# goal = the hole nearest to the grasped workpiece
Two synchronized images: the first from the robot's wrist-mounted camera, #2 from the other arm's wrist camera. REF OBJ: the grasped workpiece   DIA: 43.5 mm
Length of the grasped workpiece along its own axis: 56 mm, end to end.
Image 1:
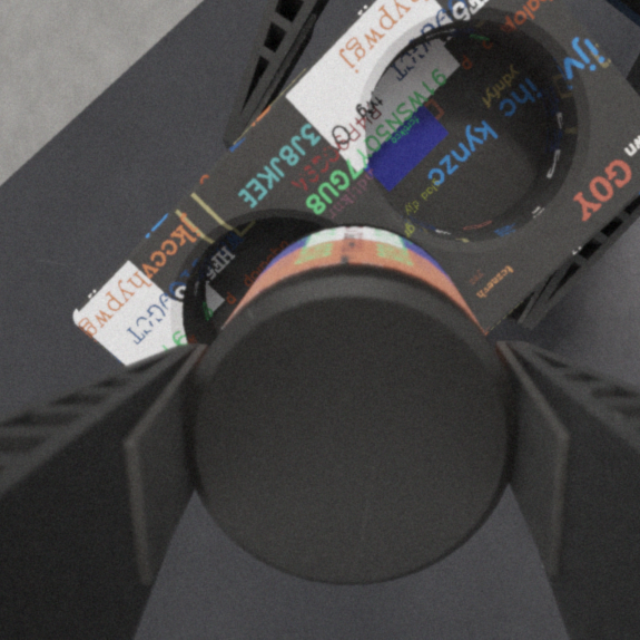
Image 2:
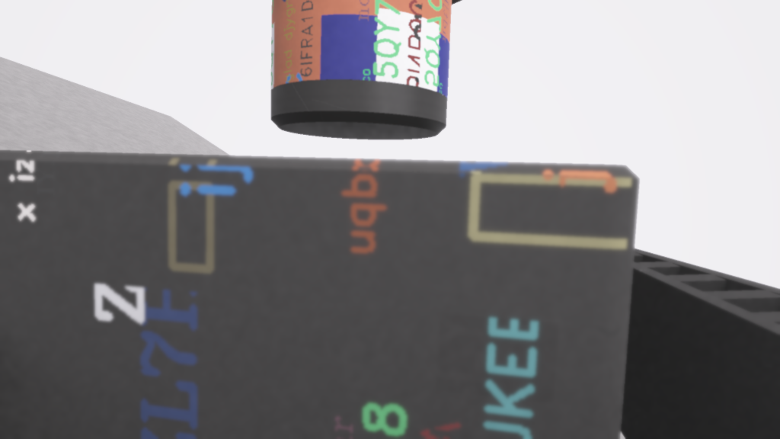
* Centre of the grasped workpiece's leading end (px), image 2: [359, 132]
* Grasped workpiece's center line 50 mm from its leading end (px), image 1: [352, 429]
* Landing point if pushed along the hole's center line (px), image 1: [355, 315]
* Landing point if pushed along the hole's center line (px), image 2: [358, 173]
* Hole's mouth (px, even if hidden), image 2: [405, 175]
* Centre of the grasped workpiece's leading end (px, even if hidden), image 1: [354, 327]
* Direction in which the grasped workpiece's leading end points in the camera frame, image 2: [-0.03, 1.00, 0.08]
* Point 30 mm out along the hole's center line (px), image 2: [409, 63]

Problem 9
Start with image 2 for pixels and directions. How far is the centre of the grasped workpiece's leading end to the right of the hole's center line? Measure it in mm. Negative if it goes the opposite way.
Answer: -12.5
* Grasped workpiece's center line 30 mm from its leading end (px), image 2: [362, 9]

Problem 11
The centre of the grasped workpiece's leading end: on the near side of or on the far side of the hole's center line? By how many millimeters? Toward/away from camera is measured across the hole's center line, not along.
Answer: Near side, 9.9 mm

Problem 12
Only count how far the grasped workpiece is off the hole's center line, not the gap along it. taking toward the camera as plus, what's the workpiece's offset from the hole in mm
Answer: +9.9 mm
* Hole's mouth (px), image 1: [283, 320]
